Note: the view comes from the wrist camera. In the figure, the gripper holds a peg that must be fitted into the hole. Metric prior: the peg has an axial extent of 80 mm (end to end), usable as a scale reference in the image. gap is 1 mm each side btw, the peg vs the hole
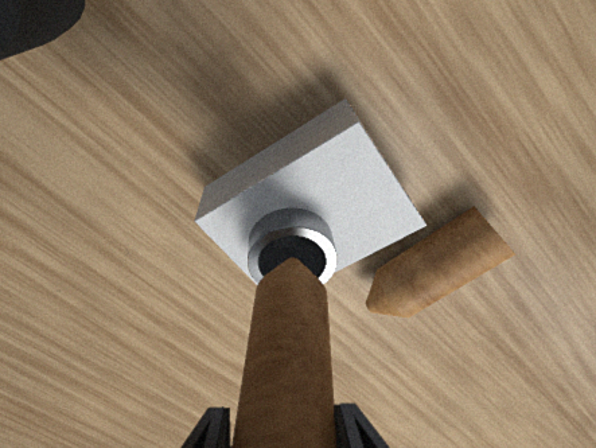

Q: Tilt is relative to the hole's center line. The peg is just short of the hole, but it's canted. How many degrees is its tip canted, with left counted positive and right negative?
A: -5°
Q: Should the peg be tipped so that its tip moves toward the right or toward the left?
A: Its tip should move toward the left.
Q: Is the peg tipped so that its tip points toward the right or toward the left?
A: Its tip points toward the right.
